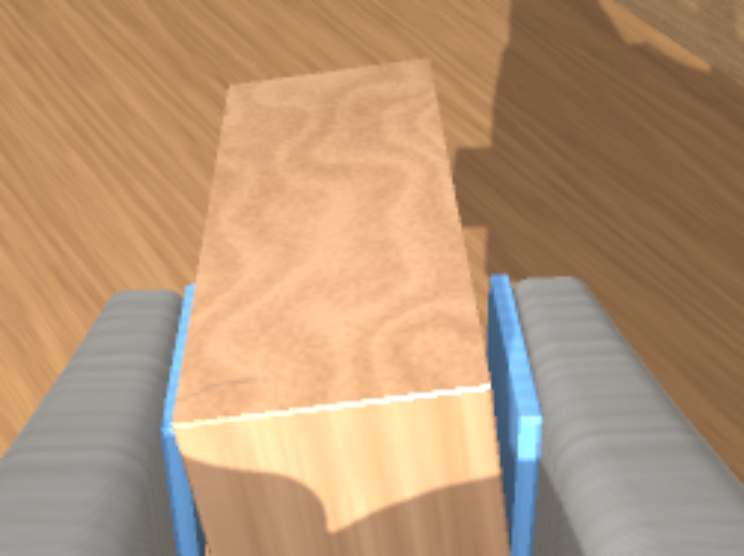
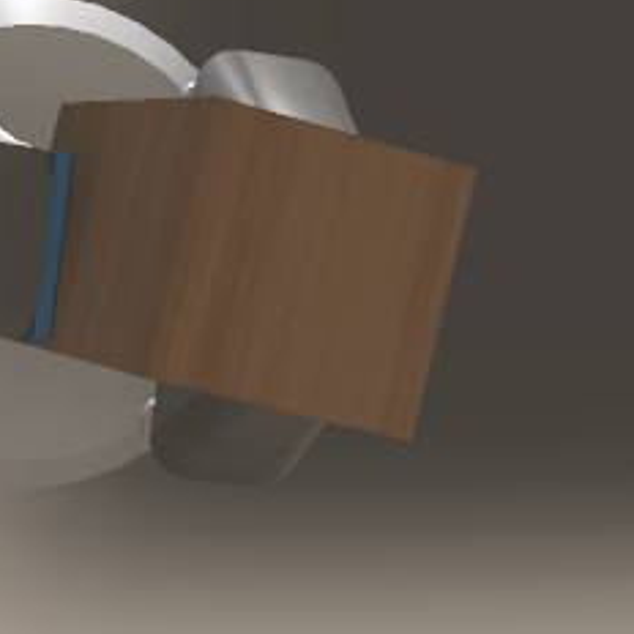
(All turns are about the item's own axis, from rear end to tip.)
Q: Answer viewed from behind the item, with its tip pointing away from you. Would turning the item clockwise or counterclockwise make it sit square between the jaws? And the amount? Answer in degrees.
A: 7° clockwise

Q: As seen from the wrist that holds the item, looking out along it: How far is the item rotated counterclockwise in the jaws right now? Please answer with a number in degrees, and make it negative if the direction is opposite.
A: 7
